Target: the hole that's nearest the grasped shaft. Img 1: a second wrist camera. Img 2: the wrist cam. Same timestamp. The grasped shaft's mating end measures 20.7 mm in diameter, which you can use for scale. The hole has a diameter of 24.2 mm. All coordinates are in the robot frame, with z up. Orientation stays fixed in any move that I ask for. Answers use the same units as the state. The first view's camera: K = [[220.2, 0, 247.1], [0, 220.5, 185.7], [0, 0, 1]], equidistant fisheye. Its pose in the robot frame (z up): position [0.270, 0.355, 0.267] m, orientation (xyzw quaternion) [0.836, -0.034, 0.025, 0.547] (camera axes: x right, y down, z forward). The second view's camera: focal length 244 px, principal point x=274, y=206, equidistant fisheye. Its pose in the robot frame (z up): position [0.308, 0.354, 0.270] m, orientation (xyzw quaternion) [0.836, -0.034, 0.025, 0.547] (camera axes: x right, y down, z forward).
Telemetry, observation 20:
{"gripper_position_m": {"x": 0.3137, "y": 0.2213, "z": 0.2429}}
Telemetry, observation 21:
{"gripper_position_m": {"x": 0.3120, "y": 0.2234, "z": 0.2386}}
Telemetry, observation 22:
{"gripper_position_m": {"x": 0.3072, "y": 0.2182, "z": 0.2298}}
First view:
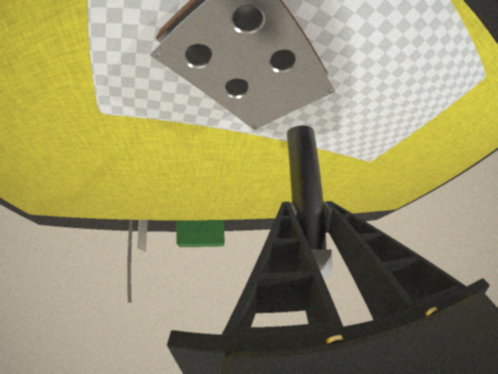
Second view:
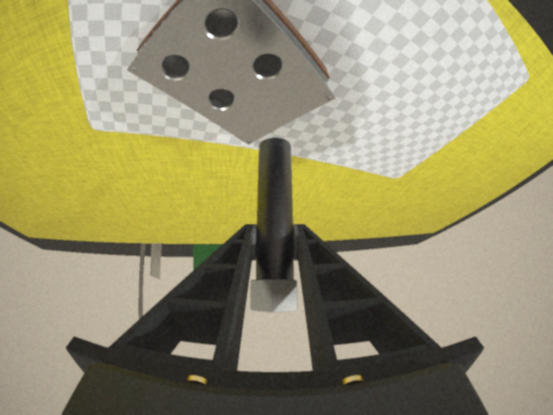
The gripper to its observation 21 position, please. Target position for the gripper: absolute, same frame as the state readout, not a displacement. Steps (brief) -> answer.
Now at {"x": 0.3072, "y": 0.2182, "z": 0.2298}
Move by {"x": 0.0048, "y": 0.0052, "z": 0.0088}
x: 0.3072 + 0.0048 = 0.3120
y: 0.2182 + 0.0052 = 0.2234
z: 0.2298 + 0.0088 = 0.2386
Answer: {"x": 0.3120, "y": 0.2234, "z": 0.2386}
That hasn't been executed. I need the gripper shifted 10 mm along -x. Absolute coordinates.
{"x": 0.2972, "y": 0.2182, "z": 0.2298}
